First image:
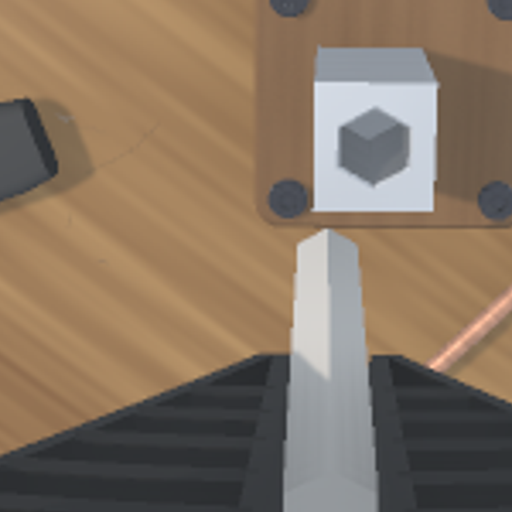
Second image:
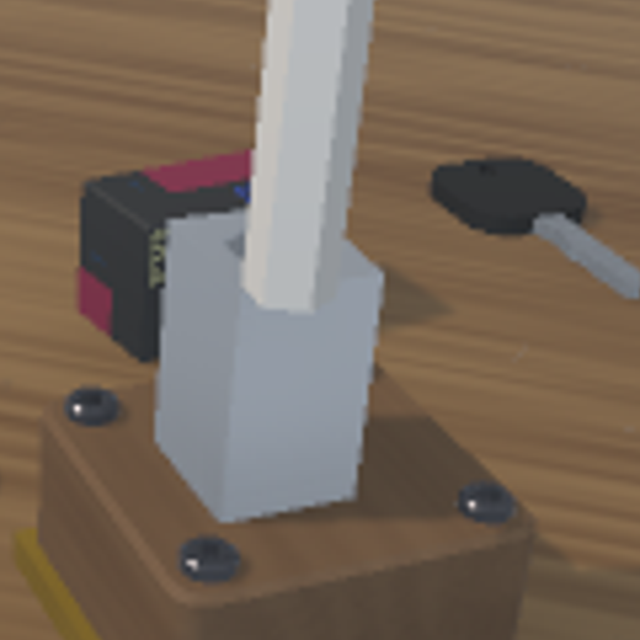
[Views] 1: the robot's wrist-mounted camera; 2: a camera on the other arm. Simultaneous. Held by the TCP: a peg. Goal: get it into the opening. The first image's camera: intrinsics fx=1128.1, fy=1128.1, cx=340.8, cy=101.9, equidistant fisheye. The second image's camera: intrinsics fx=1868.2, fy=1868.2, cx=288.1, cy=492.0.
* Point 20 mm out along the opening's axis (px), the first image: [380, 191]
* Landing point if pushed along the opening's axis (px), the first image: [327, 252]
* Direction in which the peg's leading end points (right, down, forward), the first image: [-0.02, -0.22, 0.98]
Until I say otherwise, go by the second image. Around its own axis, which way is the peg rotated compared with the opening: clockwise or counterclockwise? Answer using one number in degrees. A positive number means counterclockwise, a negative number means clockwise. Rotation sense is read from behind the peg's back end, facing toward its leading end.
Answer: 0
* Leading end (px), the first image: [327, 260]
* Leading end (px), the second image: [288, 291]
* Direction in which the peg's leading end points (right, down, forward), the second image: [-0.10, 0.84, 0.53]
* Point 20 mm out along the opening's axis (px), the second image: [292, 63]
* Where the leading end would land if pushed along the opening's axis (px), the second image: [286, 318]
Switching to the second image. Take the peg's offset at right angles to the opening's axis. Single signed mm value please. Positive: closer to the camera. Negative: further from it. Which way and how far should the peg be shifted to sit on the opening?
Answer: -16.2
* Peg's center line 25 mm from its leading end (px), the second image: [317, 42]
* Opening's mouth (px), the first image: [374, 148]
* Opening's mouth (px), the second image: [274, 246]
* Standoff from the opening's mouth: 2.9 mm
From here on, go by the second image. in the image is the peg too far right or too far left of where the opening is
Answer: too far right
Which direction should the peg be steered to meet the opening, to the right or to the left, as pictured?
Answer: It should be steered to the left.
